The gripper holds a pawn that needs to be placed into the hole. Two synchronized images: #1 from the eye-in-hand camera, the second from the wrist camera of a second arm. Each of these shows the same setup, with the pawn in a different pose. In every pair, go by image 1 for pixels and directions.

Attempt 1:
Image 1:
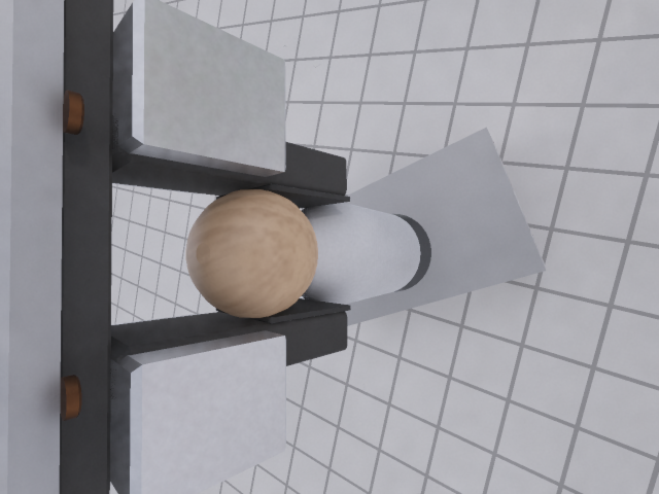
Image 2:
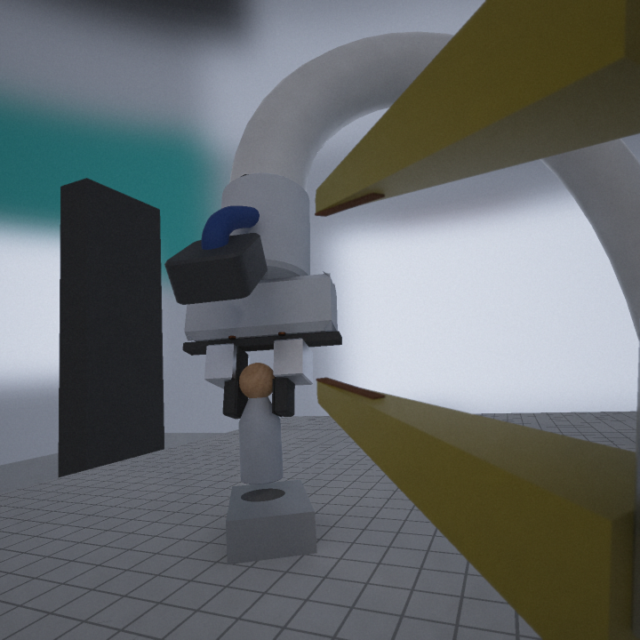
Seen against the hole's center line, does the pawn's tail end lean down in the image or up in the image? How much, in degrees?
0 deg

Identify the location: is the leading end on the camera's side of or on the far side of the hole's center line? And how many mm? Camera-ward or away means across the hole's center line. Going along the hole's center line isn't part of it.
Far side, 0.1 mm

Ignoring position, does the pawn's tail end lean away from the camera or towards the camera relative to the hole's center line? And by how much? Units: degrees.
0 deg

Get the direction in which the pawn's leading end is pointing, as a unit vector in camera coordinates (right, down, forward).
[0.51, 0.01, 0.86]

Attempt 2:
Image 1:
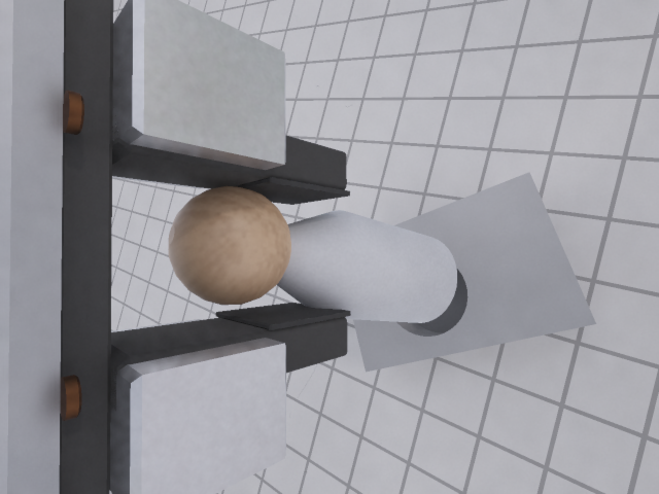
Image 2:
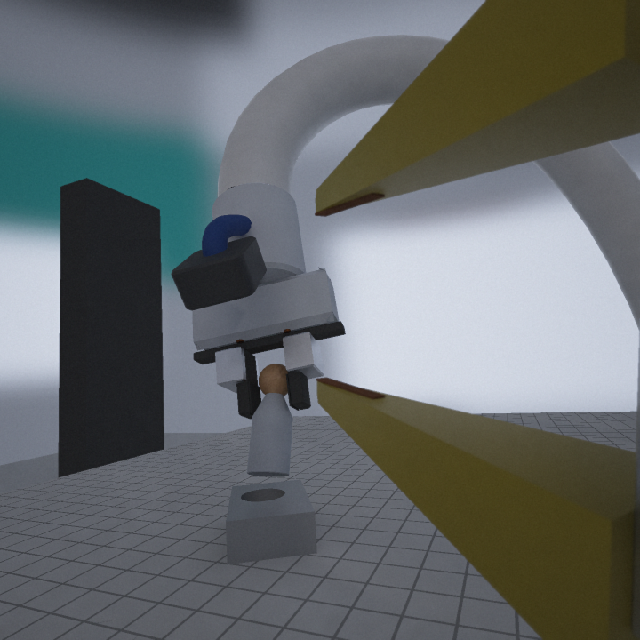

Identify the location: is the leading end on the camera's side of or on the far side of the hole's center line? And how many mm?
Camera's side, 1.2 mm

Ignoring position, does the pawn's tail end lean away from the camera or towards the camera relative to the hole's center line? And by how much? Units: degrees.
Away, 20 deg

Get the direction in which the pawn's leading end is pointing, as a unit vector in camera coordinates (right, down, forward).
[0.77, 0.16, 0.61]

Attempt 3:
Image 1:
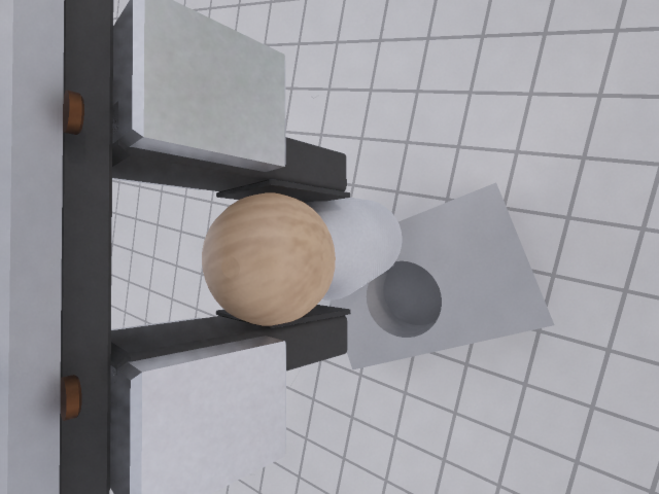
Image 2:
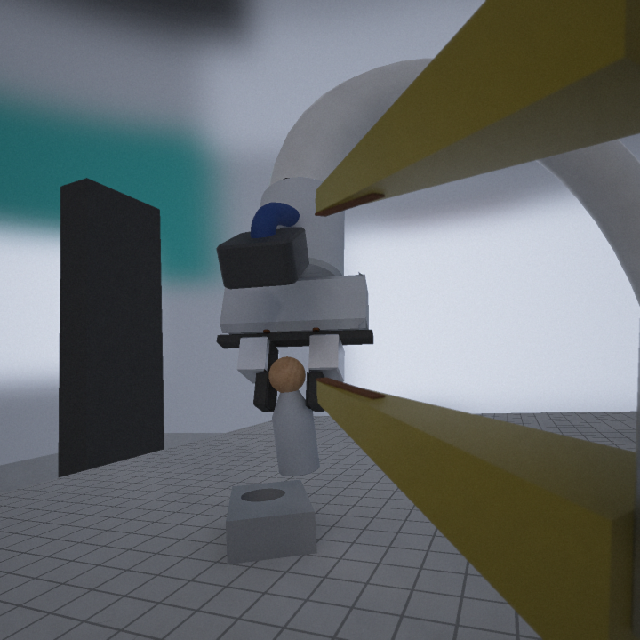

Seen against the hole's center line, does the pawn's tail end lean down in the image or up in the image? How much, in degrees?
Down, 4 deg

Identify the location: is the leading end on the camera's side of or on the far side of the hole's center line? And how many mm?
Far side, 3.6 mm

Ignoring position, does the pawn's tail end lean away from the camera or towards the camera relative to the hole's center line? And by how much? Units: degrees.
Towards, 5 deg

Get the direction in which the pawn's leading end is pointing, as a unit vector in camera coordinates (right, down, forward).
[0.36, -0.08, 0.93]

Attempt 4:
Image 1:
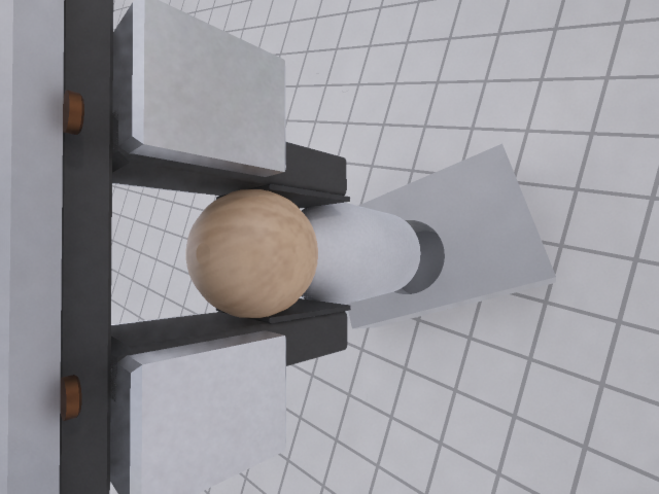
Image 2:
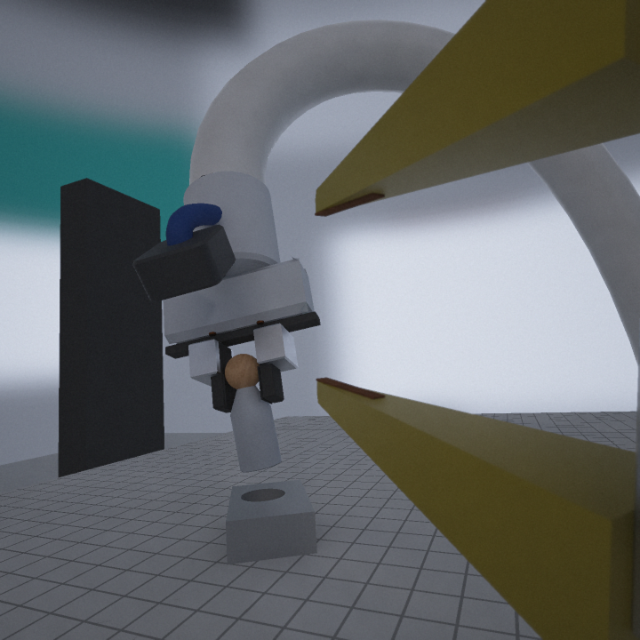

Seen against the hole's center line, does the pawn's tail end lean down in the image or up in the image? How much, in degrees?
Down, 8 deg

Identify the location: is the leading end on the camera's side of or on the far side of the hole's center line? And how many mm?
Far side, 2.0 mm

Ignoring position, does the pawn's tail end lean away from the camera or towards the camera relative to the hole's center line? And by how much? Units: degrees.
Towards, 4 deg

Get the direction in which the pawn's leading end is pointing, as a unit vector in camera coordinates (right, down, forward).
[0.51, 0.01, 0.86]
